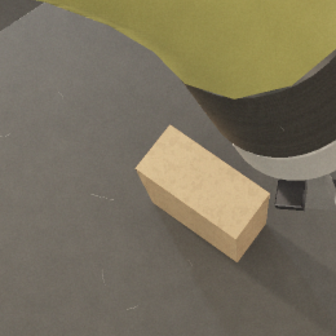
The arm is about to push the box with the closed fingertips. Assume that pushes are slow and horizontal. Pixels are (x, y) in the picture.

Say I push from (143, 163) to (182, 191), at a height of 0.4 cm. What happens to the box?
It slides along with almost no turn.
